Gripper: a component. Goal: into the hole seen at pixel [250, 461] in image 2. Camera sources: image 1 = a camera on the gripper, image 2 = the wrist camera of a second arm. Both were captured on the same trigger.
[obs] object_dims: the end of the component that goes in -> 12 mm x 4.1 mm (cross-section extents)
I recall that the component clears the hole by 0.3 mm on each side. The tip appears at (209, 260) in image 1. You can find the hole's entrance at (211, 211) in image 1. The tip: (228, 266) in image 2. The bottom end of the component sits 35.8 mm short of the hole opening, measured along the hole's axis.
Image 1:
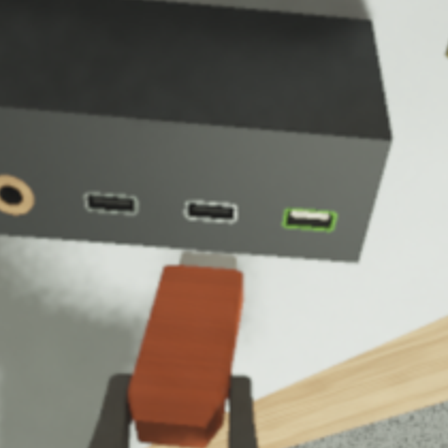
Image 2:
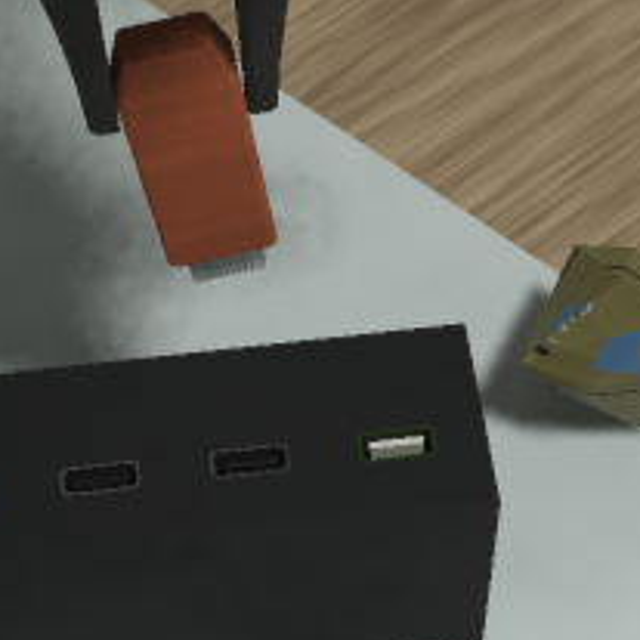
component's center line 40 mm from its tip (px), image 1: (178, 400)
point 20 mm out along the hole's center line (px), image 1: (206, 263)
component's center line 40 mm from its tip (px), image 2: (176, 81)
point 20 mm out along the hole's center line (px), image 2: (240, 397)
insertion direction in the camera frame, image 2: [-0.01, 0.49, 0.87]
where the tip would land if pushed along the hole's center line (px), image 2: (246, 392)
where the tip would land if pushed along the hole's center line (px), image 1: (216, 163)
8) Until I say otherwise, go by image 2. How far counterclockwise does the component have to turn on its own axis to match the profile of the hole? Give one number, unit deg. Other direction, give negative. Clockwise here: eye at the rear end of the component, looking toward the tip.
-4
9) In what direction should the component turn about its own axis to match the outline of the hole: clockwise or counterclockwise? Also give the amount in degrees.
clockwise, 4°
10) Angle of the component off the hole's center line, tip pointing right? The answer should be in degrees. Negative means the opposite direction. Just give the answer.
5
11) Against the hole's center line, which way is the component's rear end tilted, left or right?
left
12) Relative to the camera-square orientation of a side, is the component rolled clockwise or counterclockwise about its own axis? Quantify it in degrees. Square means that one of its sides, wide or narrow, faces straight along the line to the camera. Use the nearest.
clockwise, 3°
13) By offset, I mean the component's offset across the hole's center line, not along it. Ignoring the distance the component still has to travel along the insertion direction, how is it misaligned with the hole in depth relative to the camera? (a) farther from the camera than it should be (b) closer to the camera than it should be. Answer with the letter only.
a
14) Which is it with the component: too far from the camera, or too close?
Too far from the camera, 14.5 mm.
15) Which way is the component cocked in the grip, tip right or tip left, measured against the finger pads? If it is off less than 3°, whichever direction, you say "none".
right
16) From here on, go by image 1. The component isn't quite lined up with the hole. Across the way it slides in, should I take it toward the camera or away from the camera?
away
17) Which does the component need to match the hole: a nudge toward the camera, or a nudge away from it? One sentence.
It needs a nudge away from the camera.
